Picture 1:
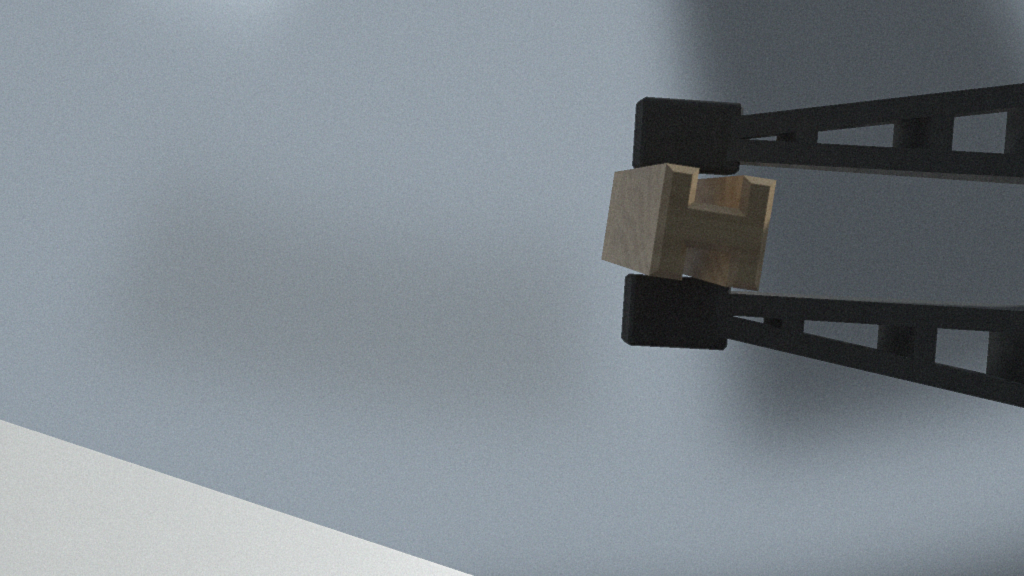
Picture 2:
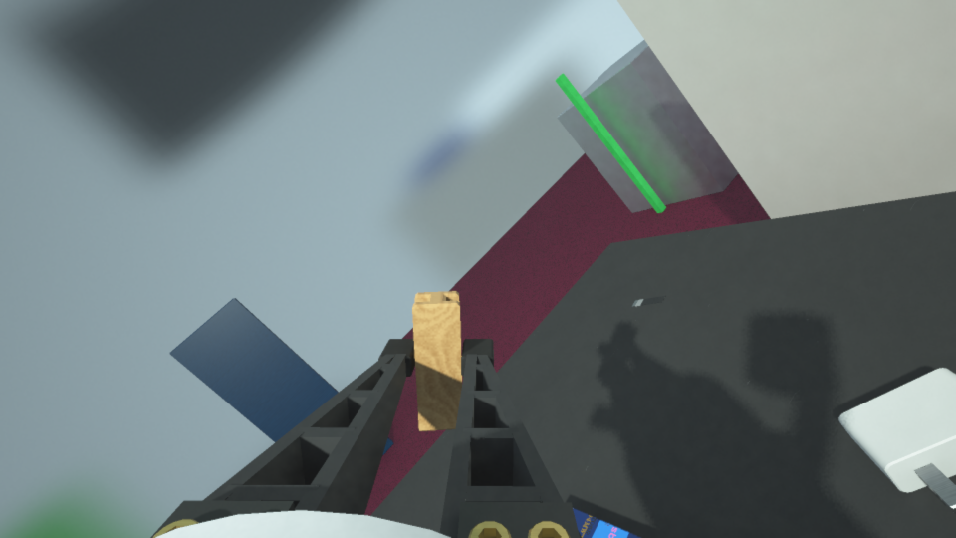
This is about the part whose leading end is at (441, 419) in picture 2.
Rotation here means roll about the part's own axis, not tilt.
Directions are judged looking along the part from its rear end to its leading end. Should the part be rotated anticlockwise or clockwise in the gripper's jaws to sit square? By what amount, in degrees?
clockwise, 5 deg

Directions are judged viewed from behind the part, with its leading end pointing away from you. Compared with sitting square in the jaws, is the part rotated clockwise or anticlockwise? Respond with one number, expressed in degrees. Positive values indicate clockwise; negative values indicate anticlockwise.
-5

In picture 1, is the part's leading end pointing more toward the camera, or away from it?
toward

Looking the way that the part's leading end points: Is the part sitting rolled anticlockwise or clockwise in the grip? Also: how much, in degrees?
anticlockwise, 5 deg

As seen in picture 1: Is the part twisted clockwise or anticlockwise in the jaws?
clockwise
